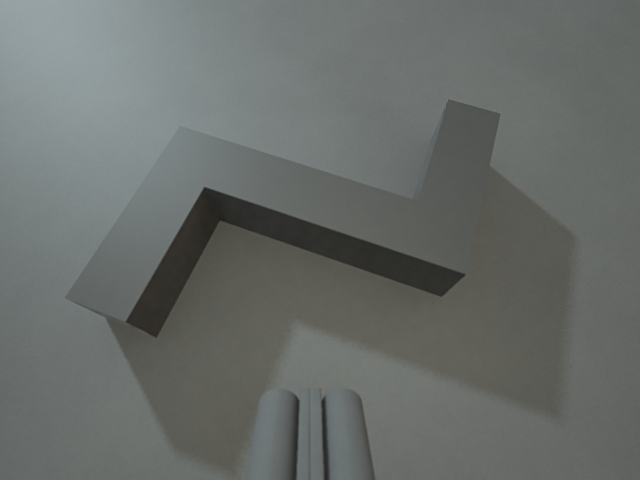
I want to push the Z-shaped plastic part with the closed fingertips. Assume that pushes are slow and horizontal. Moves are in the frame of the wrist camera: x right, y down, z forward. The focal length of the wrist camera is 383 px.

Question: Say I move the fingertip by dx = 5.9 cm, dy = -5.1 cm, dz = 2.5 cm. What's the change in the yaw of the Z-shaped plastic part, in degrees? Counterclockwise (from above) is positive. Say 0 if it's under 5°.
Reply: 24

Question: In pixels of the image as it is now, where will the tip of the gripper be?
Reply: (512, 199)
